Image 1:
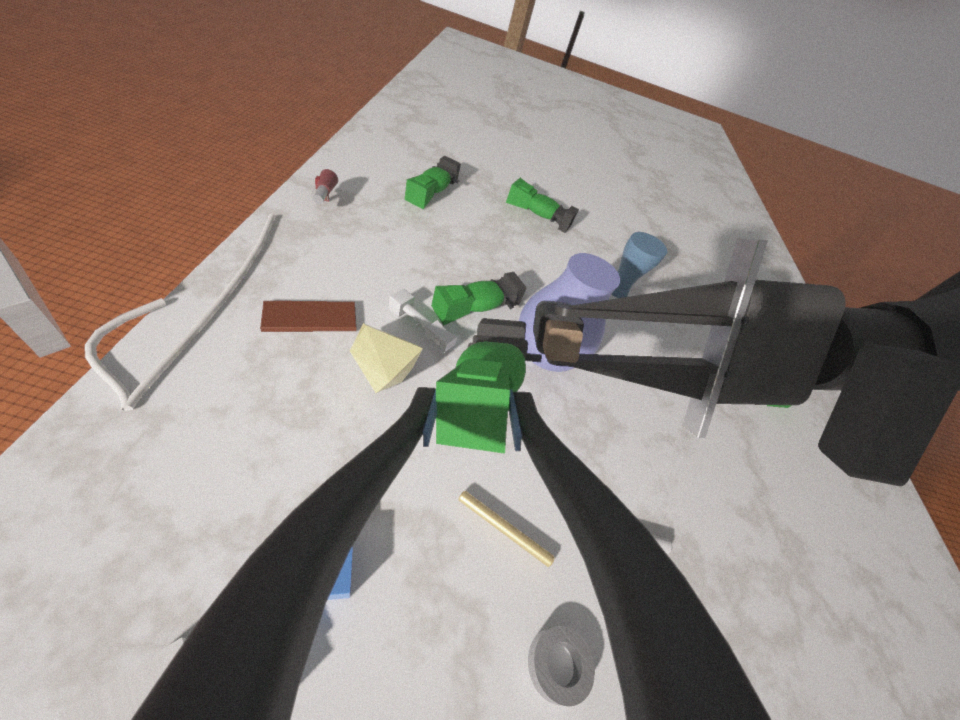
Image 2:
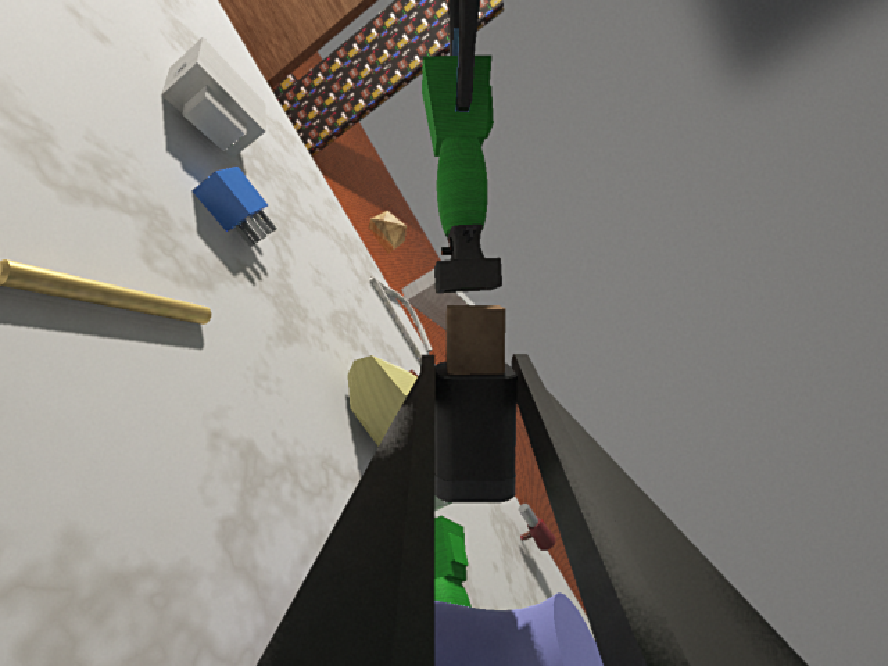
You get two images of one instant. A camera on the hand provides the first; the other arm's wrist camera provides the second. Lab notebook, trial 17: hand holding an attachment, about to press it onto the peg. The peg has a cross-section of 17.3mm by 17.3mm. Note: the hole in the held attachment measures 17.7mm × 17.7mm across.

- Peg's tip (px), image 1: (563, 345)
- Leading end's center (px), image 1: (502, 341)
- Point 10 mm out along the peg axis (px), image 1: (566, 351)
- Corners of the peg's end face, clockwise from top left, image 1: (549, 327), (583, 331), (577, 363), (544, 359)
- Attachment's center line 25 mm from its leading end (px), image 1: (495, 358)
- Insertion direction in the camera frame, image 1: [0.09, -0.32, 0.94]
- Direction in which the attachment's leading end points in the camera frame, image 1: [0.20, -0.36, 0.91]
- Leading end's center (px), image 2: (467, 290)
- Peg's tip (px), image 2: (474, 307)
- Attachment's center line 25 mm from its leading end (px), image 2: (463, 223)
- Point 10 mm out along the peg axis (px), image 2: (475, 274)
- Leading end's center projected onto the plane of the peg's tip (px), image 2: (467, 301)
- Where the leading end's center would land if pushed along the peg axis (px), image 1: (502, 338)
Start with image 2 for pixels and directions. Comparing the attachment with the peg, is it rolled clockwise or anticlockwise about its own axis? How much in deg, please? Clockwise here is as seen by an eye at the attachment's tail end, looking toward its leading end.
3° anticlockwise
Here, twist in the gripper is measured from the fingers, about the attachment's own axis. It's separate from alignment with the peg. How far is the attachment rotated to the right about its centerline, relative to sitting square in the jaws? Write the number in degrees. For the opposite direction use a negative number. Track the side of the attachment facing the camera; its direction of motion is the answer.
0
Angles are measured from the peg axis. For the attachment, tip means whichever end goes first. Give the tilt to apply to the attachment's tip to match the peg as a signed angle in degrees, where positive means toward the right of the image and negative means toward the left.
-4°
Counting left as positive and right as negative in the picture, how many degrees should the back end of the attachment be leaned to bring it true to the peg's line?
-4°
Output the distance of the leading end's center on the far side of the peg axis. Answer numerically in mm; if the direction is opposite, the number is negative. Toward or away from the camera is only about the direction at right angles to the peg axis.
31.9
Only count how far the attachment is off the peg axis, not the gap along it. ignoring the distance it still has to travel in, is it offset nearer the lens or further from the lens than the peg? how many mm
further from the lens, 31.9 mm
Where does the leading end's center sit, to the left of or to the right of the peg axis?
Left
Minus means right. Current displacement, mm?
2.6 mm
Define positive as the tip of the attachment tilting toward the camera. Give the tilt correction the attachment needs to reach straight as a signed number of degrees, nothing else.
-5
